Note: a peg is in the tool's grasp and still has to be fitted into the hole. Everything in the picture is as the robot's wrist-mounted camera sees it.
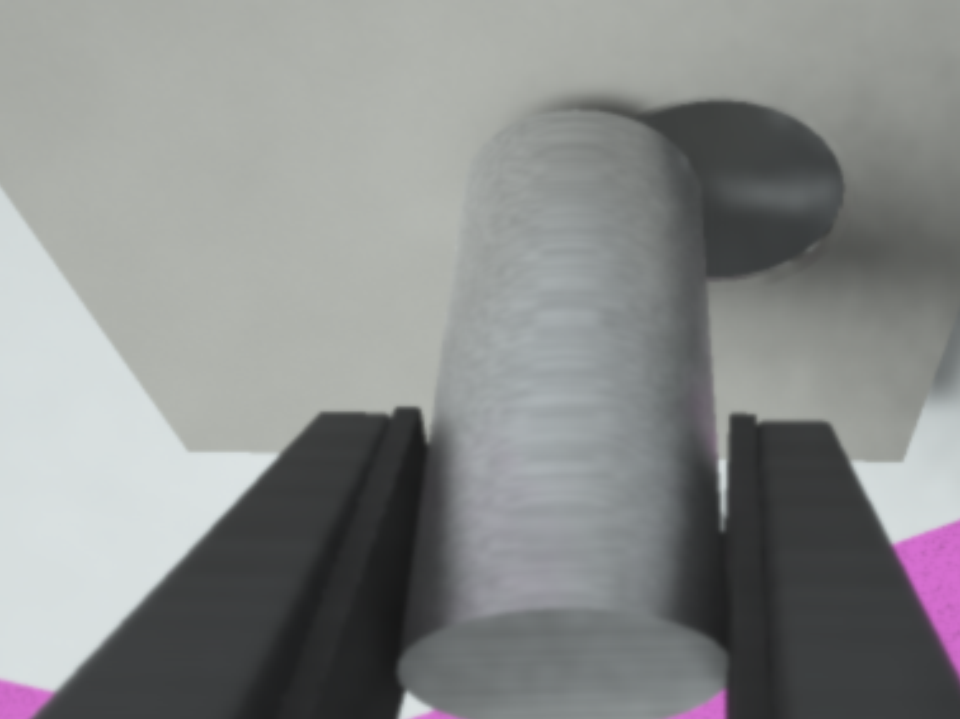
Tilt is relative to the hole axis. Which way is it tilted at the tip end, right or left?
left
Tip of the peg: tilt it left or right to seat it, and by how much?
Right by 2.3°
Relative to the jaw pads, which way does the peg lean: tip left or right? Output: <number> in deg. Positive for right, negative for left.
-3.3
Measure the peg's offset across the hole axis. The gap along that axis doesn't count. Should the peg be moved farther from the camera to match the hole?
Yes
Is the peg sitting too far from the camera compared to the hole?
No
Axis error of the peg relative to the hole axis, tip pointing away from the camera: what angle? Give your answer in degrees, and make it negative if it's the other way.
1.6
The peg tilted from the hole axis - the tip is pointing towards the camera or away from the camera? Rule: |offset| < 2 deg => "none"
none
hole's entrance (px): [717, 204]
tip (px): [583, 204]
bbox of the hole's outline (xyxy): [591, 105, 844, 285]
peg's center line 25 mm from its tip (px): [577, 382]
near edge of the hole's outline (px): [728, 105]
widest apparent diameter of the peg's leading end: 238 px
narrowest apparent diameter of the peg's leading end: 172 px
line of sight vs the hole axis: 45.4 deg
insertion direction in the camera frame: [0.00, -0.81, 0.59]
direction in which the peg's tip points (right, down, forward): [-0.04, -0.79, 0.61]
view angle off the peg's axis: 43.9 deg
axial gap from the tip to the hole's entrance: 3 mm
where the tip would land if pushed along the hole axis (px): [585, 184]
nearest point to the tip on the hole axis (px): [718, 223]
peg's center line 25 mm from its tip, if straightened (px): [567, 386]
